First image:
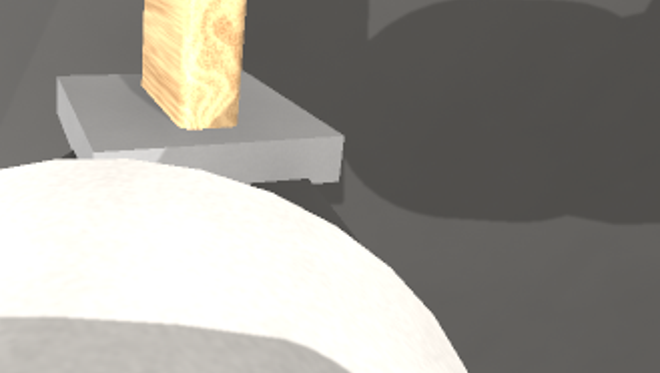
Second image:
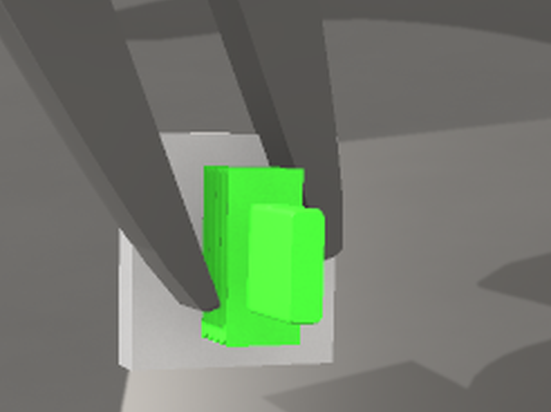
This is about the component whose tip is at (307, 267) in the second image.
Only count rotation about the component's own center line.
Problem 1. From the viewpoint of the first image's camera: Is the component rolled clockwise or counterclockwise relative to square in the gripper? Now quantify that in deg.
22° counterclockwise
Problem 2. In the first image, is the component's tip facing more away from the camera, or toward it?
Away
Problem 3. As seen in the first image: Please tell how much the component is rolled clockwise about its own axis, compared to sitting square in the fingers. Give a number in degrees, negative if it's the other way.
-22
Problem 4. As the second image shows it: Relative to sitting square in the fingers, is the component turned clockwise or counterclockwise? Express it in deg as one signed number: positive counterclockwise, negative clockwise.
-22
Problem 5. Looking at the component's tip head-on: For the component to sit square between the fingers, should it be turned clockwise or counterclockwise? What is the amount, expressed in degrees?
22° counterclockwise
